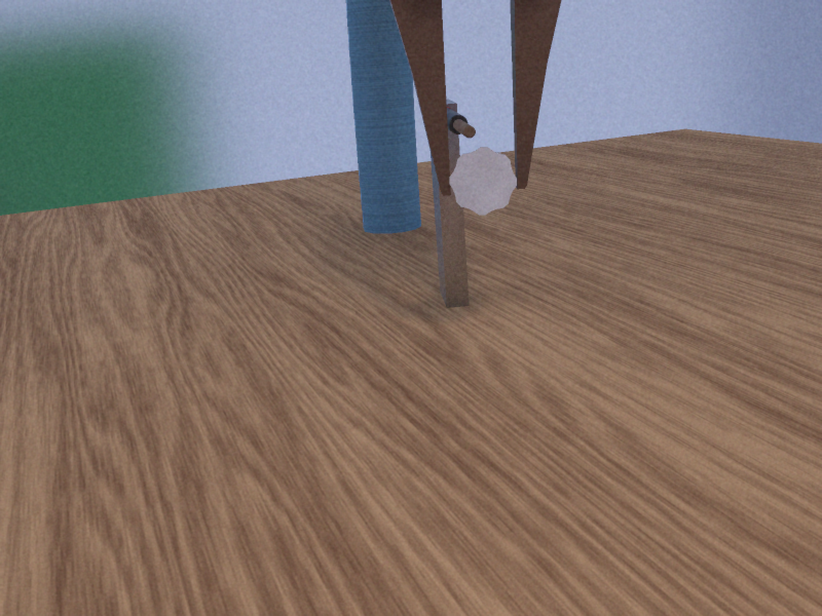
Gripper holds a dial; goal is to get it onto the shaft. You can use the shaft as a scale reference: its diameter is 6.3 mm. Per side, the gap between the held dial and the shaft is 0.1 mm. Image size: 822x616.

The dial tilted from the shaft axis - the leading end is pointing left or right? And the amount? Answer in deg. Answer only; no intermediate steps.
8.9° right
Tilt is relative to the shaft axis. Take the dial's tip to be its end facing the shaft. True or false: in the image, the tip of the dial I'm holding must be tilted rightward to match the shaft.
False
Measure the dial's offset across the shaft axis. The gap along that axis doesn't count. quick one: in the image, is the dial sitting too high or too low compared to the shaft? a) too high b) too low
b
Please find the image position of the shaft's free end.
[469, 132]
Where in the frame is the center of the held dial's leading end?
[483, 179]
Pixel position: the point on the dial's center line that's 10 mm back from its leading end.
[483, 180]
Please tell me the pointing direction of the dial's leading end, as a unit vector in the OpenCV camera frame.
[0.07, -0.18, 0.98]
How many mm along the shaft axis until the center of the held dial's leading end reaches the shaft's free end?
Can't tell exactly when looking along the axis: probably 0 to 42 mm. A side view would settle it.
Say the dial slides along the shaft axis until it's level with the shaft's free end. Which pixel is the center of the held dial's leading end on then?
[482, 178]
